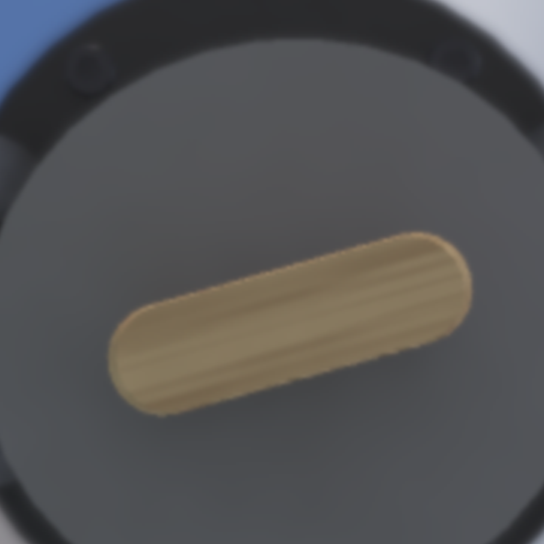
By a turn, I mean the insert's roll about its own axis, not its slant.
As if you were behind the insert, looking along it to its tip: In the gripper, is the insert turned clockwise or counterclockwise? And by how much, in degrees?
Clockwise, 15°

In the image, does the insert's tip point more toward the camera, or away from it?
Toward
